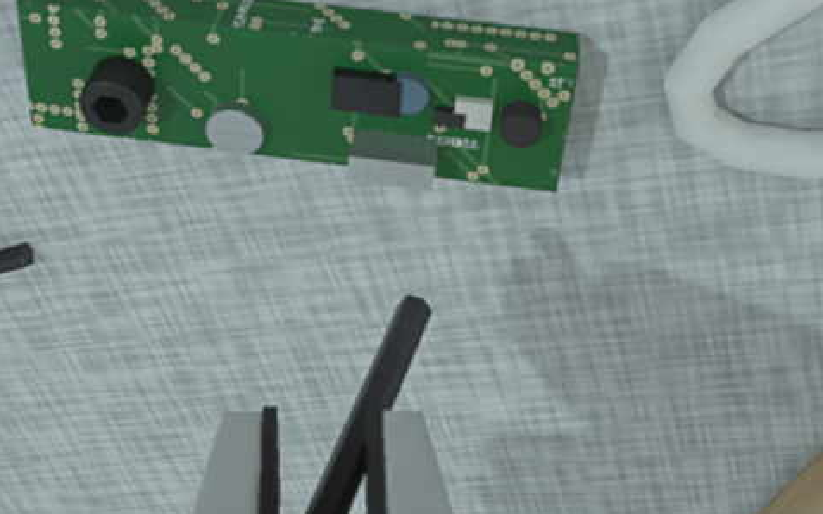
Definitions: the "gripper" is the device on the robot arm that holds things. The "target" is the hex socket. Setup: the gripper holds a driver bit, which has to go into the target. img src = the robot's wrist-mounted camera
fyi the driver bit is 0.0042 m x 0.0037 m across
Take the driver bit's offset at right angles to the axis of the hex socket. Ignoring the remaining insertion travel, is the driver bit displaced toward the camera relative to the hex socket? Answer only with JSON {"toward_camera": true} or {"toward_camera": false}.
{"toward_camera": false}
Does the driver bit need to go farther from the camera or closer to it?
Closer to the camera, by 1.8 mm.
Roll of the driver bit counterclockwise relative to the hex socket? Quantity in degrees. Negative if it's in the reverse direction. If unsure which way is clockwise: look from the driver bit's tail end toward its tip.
2
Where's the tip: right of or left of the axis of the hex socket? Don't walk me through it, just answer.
right
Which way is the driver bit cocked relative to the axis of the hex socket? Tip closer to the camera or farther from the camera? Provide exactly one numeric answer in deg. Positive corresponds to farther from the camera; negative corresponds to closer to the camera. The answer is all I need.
-3
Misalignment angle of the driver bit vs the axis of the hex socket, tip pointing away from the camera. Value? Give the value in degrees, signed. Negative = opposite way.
-3
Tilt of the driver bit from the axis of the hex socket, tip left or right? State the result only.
right
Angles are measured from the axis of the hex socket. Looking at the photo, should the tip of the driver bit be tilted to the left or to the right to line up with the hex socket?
To the left.
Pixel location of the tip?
[416, 305]
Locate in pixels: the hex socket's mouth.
[110, 110]
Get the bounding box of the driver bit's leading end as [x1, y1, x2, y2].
[400, 293, 432, 318]
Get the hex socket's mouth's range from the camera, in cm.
16.7 cm
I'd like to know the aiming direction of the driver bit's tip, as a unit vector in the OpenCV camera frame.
[0.36, -0.53, 0.77]
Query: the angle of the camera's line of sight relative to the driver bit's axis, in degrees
48
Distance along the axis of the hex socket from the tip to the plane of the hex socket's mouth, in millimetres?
16.3 mm
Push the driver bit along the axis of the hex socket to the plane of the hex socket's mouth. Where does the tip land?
[428, 213]
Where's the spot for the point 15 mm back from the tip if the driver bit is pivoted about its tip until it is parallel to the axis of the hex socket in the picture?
[403, 406]
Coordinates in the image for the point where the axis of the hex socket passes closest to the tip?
[70, 194]
